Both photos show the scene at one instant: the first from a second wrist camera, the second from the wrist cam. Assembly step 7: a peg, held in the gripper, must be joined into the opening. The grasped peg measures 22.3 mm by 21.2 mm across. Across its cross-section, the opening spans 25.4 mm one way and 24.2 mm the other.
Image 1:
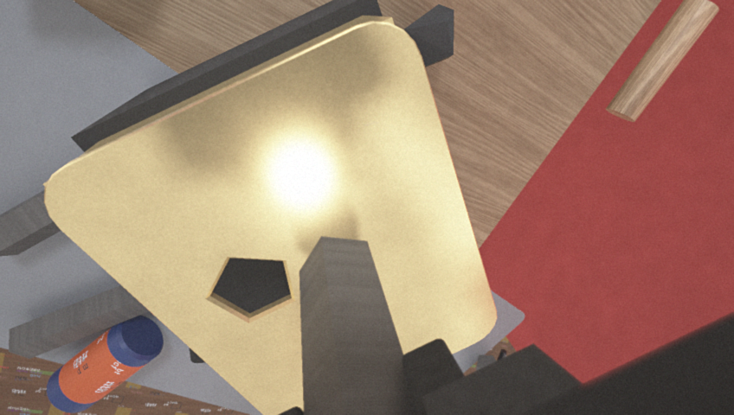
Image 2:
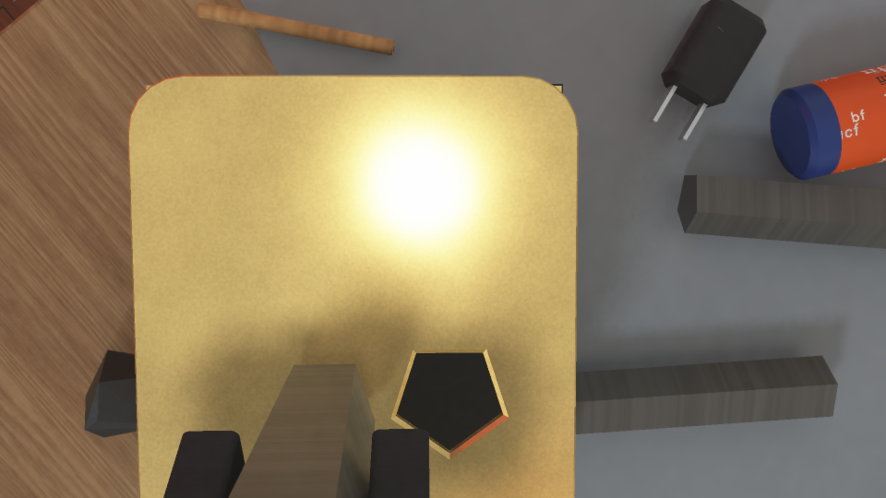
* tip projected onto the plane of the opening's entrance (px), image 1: [334, 251]
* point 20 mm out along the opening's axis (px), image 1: [250, 338]
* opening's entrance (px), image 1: [253, 289]
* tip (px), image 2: [325, 405]
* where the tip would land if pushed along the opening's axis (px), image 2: [328, 398]
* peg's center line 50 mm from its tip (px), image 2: [304, 486]
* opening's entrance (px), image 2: [449, 399]
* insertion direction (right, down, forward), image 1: [-0.22, -0.47, 0.85]
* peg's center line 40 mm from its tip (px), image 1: [359, 384]
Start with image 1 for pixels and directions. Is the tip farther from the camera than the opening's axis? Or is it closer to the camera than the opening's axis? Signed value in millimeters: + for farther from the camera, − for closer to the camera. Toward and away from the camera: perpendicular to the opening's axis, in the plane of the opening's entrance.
-11.0
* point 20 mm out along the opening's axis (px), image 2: [453, 423]
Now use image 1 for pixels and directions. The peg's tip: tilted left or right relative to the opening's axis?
right
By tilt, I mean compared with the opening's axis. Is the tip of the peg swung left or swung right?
It's swung right.
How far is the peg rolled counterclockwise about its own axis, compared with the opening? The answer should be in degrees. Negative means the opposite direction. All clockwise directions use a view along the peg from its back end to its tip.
0
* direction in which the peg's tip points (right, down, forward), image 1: [-0.18, -0.49, 0.85]
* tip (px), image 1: [338, 264]
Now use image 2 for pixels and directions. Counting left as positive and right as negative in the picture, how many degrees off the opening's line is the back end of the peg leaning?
-3°
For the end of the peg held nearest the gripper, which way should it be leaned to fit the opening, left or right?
left
